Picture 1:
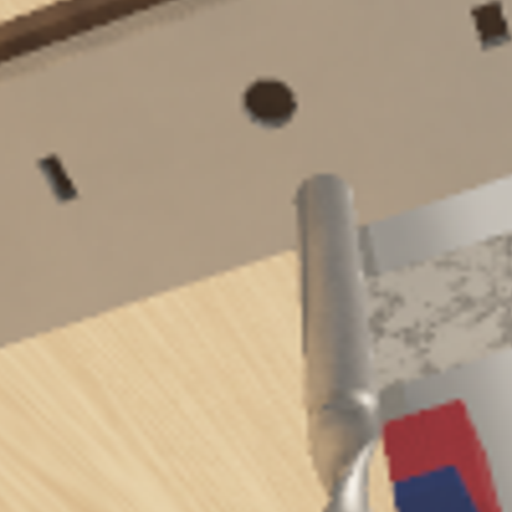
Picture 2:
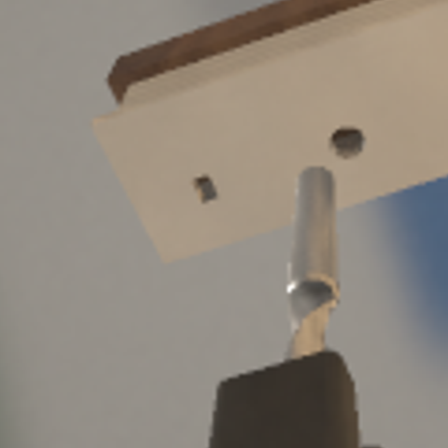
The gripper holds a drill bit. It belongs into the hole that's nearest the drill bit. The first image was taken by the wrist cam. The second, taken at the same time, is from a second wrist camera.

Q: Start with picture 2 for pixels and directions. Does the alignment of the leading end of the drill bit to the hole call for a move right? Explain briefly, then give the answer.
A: Leading end at (315, 182), hole at (347, 142)
Gap along the axis ≈ 22.0 mm
Pushed straight in, it lands at (312, 128)
Its miss has a component of 33.5 px left
Scale that way ≈ 5.02 px/mm
Offset = 33.5 / 5.02 = 6.7 mm
So: Yes
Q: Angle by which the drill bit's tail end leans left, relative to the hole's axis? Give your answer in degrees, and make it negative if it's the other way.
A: 1
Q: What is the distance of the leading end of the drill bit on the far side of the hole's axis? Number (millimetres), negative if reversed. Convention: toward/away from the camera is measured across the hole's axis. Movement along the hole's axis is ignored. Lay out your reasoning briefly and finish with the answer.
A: Picture 2: leading end at (315, 182), hole at (347, 142)
Picture 1: leading end at (324, 196), hole at (269, 104)
Let g be the gap along the axis, d the offset away from picture 2's camera, and s the offset to the right in picture 2
s ≈ -6.7 mm
In picture 2 it looks 6.1 mm out along the axis: 0.45 g + 0.89 d + 0.04 s = 6.1
In picture 1 it looks 9.9 mm out along the axis: 0.35 g - 0.91 d + 0.21 s = 9.9
Solving: g = 22.0 mm, d = -4.0 mm
So: -4.0
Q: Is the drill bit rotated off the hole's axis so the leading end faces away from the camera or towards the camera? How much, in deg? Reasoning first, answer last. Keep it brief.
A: If it were straight, the drill bit would be seen about 29° from end-on
It's seen about 23° from end-on
Its tail end leans 29 - 23 = 6° towards the camera, so its leading end points away from the camera
So: Away, 6°
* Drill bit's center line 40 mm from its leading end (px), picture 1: (344, 423)
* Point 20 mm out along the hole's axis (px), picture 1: (263, 163)
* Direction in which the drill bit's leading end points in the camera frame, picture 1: [-0.09, -0.60, 0.79]
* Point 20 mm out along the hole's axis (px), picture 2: (354, 192)
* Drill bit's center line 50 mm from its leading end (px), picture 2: (312, 340)
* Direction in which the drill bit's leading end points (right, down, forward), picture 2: [0.00, -0.35, 0.94]
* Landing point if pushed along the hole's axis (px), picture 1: (322, 127)
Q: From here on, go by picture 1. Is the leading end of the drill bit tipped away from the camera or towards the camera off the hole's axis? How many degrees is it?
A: Towards, 6°
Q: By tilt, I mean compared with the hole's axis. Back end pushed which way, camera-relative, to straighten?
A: Toward the camera.
